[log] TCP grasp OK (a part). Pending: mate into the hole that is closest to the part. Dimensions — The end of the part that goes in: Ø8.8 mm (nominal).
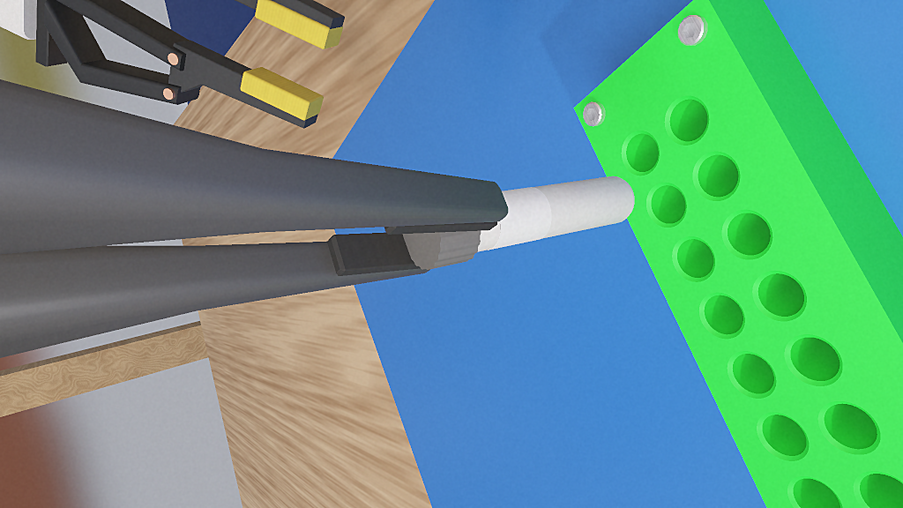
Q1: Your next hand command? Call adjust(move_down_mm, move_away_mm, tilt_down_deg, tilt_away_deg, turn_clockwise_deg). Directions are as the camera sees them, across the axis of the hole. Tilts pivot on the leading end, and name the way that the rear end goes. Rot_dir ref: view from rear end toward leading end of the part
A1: adjust(-0.1, -0.1, 2, -1, 0)
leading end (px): (617, 199)
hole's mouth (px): (715, 176)
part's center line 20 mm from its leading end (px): (538, 212)
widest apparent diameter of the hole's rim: 42 px
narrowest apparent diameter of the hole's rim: 40 px
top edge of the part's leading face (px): (613, 178)
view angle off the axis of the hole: 30°
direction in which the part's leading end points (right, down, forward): [0.82, -0.17, 0.54]
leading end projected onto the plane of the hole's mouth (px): (715, 177)
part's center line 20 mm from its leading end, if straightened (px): (540, 216)
